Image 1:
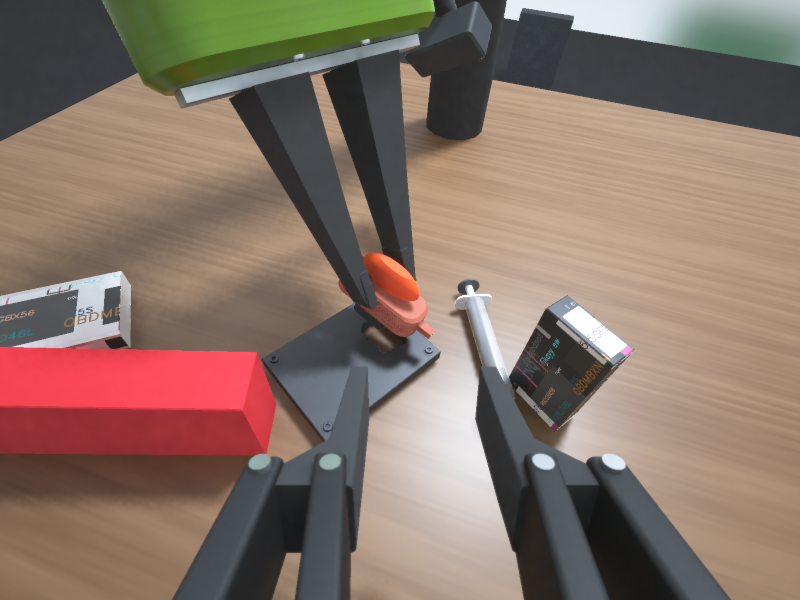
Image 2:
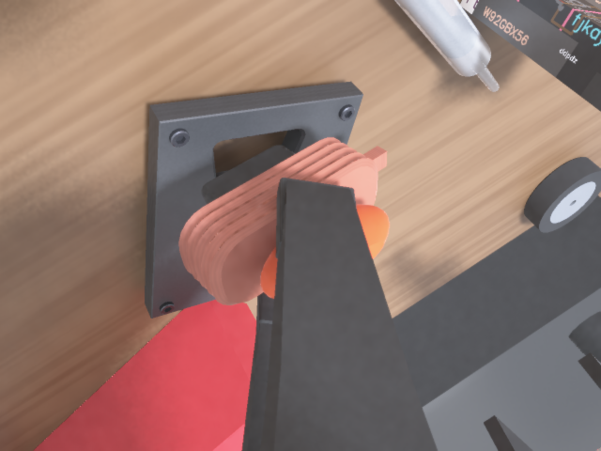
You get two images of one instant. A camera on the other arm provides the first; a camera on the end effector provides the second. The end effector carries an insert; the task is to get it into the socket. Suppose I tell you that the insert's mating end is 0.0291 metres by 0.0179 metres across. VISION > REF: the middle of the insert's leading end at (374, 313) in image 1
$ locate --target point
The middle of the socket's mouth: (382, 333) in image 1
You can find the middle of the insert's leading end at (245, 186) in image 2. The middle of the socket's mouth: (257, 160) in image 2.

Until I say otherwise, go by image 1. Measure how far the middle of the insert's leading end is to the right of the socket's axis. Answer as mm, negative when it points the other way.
-5.6
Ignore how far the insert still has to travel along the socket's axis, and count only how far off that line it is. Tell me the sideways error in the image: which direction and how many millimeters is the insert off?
Left, 5.6 mm
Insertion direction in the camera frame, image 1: [-0.06, 0.65, 0.76]
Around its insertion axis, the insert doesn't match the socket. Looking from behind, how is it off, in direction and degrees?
Counter-clockwise by 13°
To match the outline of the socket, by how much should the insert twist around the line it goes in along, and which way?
Clockwise, 13°.
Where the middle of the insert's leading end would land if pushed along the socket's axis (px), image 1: (373, 323)
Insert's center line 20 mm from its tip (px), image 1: (383, 293)
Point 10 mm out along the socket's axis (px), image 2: (271, 181)
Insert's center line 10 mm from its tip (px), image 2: (266, 202)
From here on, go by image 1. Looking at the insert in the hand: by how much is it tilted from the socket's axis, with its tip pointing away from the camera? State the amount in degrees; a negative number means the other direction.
0
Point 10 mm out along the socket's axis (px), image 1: (382, 323)
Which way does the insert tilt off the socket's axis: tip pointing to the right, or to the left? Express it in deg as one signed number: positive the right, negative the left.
-15
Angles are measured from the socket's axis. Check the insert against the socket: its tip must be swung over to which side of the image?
Right
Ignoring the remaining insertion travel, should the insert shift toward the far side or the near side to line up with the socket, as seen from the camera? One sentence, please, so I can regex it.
It should shift toward the near side.
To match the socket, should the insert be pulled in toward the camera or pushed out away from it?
Pulled in
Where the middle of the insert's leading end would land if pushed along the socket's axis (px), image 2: (230, 163)
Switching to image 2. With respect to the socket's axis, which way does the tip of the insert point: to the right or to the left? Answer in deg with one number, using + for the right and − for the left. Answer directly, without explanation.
-14
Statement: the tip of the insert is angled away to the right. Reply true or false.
false
